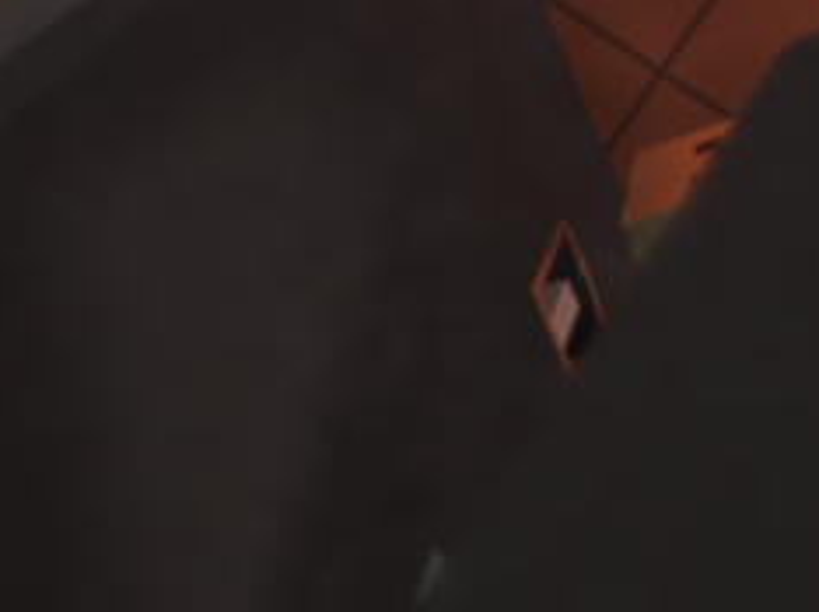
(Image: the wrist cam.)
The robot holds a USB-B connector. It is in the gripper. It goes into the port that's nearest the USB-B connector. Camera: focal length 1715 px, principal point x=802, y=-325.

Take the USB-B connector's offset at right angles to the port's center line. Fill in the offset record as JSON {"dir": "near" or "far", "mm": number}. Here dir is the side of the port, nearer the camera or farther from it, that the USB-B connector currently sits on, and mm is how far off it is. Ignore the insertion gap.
{"dir": "near", "mm": 3.6}

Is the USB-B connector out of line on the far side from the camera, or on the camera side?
On the camera side, 3.6 mm.

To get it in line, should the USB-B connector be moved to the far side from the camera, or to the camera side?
To the far side from the camera, 3.6 mm.

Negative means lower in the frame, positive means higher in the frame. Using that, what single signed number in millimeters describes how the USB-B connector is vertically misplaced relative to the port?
+3.3 mm

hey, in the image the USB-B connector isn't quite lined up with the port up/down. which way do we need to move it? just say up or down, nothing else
down

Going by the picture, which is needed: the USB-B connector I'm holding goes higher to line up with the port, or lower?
lower
